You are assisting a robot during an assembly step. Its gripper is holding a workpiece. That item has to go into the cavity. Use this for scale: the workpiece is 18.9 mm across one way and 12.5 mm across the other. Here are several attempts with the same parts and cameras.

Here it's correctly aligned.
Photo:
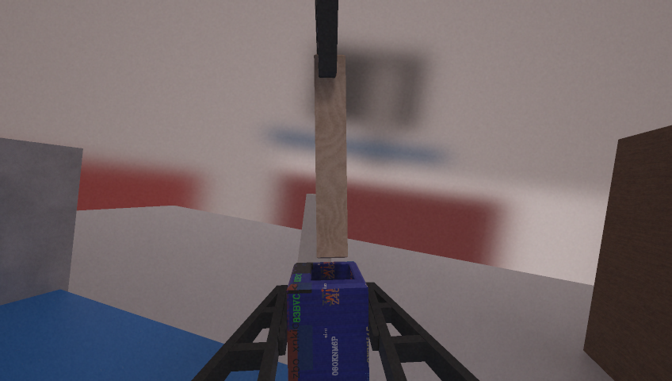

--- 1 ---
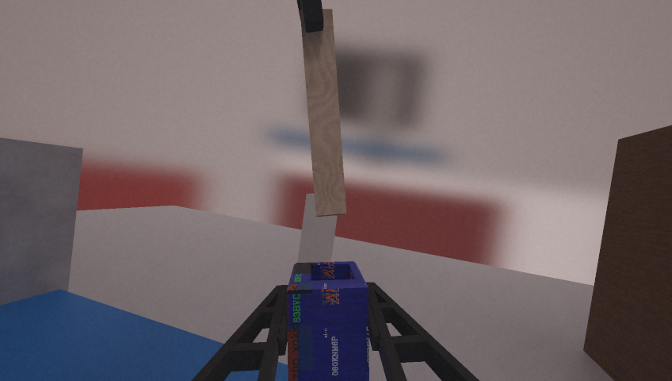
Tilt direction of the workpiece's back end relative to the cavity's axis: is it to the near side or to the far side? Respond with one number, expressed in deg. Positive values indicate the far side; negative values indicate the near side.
-3
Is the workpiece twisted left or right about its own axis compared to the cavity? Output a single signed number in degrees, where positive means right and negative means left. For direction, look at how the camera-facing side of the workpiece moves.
0
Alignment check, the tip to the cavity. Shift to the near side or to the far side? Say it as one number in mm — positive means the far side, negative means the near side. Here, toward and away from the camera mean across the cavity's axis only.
-1.9
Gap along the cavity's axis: 25.0 mm

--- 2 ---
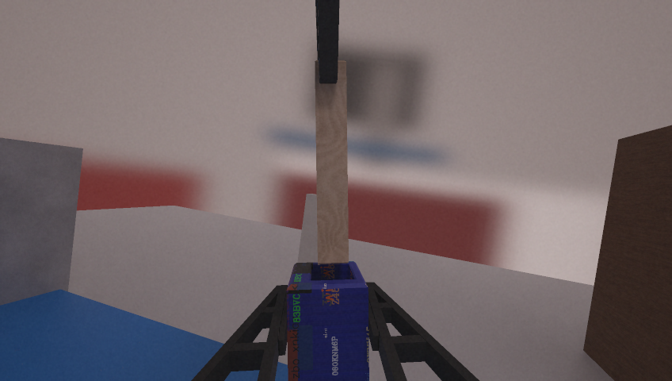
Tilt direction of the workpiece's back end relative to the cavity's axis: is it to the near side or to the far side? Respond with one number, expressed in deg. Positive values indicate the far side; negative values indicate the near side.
0
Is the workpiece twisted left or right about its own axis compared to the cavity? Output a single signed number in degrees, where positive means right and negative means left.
0
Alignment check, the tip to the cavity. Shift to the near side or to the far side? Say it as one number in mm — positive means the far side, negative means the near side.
-0.2
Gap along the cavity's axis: 5.3 mm

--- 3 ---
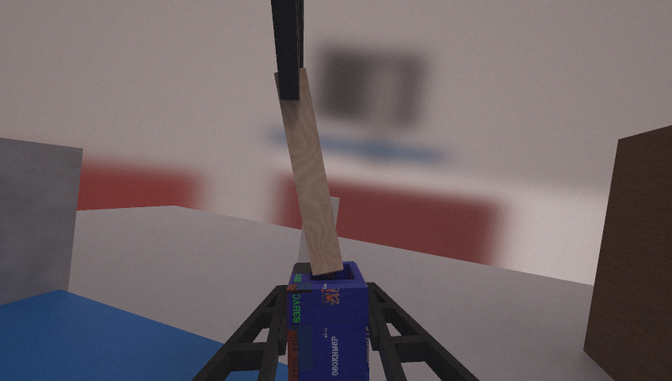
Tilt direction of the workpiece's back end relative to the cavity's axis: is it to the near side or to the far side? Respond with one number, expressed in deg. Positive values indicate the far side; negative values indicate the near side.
0
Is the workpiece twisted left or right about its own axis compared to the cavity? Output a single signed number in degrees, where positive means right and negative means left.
0
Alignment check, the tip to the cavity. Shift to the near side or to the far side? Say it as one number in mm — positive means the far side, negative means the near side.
2.1
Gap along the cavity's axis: 2.1 mm

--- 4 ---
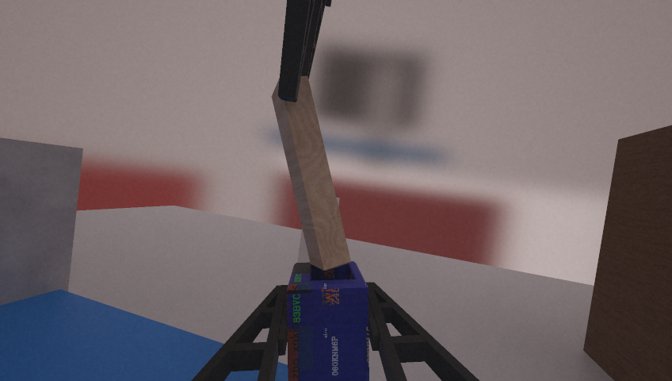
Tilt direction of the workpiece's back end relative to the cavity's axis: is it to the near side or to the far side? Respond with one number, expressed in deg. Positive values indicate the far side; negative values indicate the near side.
2
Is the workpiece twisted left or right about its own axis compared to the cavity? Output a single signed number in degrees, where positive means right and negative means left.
19
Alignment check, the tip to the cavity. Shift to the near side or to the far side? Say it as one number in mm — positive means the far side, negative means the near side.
-2.9
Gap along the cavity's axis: 2.2 mm

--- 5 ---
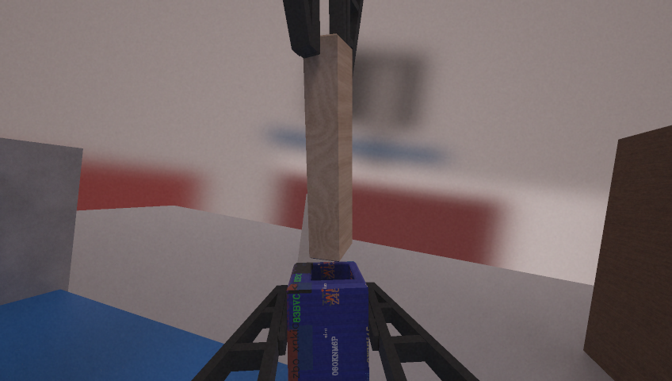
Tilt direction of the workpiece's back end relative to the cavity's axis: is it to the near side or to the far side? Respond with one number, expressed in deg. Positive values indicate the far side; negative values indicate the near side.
-10
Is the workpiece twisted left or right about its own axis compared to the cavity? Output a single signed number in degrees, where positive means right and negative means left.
-22
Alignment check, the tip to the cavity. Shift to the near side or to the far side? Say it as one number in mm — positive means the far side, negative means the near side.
3.7
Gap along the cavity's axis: 9.3 mm

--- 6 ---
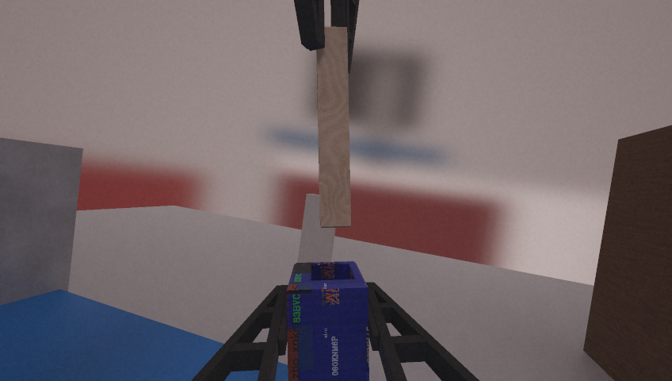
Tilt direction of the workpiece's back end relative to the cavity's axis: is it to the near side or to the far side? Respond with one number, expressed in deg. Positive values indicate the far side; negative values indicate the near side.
0
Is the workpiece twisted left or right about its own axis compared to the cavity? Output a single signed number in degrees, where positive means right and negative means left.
0
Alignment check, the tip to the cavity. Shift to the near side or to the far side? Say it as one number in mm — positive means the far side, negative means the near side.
-1.4
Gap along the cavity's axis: 19.7 mm

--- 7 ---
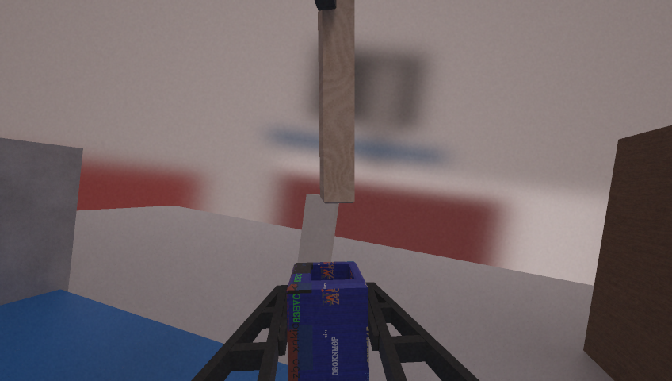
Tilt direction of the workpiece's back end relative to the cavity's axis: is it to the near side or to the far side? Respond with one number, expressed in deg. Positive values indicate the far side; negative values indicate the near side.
-5
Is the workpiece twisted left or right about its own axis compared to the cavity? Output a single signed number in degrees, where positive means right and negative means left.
4
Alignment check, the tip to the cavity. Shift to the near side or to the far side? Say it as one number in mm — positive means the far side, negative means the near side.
-0.8
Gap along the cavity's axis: 30.4 mm
